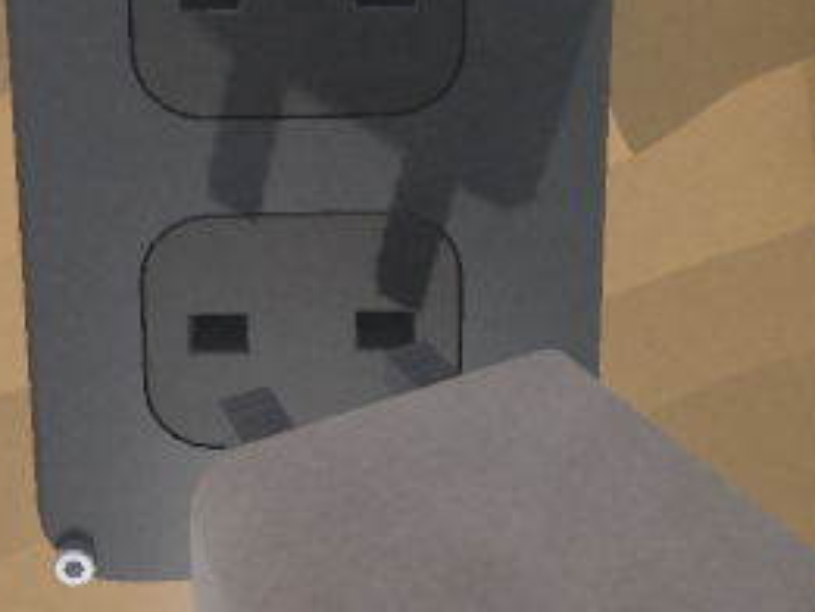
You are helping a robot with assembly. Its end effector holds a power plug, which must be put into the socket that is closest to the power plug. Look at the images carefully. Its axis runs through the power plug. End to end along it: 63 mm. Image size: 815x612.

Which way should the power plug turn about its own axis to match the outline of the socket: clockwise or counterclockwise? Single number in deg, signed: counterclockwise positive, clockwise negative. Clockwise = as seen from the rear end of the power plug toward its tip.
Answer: 1
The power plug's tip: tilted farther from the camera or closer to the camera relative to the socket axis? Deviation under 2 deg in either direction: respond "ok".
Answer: Farther
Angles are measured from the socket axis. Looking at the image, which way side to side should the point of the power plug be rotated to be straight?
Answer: Right
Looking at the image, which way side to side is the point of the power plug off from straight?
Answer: Left
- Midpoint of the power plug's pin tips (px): (325, 381)
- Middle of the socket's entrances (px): (302, 332)
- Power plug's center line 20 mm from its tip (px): (416, 498)
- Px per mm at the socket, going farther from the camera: 6.9
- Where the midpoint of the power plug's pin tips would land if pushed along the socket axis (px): (321, 334)
